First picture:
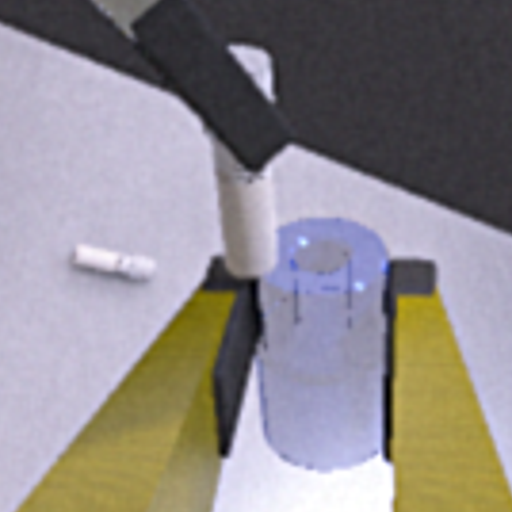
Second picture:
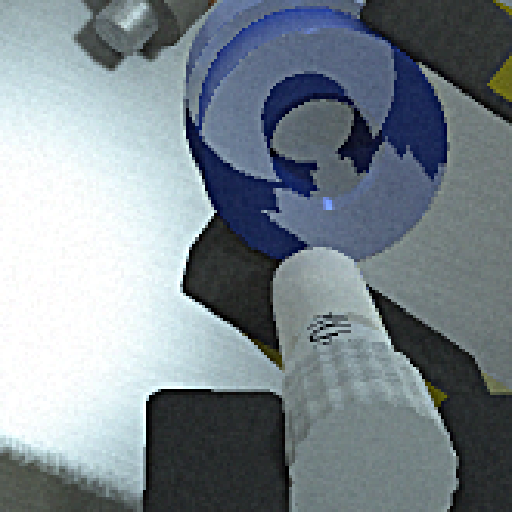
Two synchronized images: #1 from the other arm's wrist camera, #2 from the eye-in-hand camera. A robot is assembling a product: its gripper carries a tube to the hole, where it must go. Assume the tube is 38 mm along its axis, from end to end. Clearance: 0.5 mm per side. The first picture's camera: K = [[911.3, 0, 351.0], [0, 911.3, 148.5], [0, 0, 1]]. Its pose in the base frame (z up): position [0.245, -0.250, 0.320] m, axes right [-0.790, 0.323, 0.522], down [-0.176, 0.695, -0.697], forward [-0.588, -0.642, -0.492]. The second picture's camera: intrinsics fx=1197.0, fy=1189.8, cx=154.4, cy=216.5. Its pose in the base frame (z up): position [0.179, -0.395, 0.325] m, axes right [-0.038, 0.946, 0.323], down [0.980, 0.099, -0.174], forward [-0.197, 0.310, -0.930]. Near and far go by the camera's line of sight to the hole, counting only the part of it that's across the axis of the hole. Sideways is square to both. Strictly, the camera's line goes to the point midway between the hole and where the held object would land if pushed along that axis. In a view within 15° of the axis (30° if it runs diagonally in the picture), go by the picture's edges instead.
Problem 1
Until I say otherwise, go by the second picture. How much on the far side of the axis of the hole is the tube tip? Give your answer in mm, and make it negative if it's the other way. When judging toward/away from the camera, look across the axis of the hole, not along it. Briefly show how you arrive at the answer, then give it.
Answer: The second picture: leading end at x=316, y=288, hole at x=323, y=152
The first picture: leading end at x=251, y=263, hole at x=320, y=253
Let g be the gap along the axis, d the offset away from the second picture's camera, and s the offset to the right in the second picture
s ≈ -5.2 mm
In the second picture it looks 11.9 mm out along the axis: 0.25 g + 0.96 d + 0.08 s = 11.9
In the first picture it looks -1.0 mm out along the axis: 0.81 g - 0.44 d - 0.39 s = -1.0
Solving: g = 2.8 mm, d = 12.1 mm
Final answer: 12.1
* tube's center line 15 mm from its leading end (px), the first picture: x=244, y=190
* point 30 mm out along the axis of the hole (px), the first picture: x=312, y=105
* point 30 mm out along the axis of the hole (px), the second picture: x=366, y=243
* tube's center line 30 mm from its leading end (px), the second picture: x=357, y=423
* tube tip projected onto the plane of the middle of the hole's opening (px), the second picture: x=313, y=279
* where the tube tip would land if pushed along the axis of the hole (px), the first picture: x=253, y=276

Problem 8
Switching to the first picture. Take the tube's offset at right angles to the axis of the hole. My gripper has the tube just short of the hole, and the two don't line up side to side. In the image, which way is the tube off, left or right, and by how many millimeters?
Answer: Left, 12.2 mm

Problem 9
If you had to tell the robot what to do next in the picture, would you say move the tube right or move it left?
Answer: I'd say move it right.

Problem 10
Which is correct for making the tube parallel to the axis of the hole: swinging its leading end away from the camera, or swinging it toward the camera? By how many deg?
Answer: 0°
